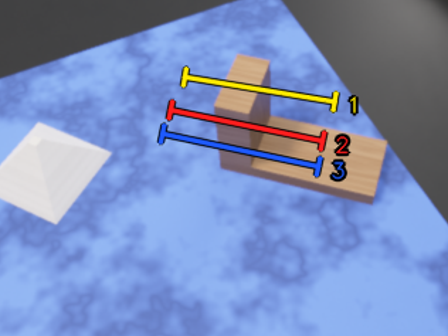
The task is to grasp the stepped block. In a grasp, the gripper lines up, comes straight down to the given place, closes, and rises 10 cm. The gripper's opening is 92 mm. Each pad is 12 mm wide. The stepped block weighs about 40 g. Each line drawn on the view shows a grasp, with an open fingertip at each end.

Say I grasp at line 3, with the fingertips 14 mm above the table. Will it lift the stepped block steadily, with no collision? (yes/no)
yes
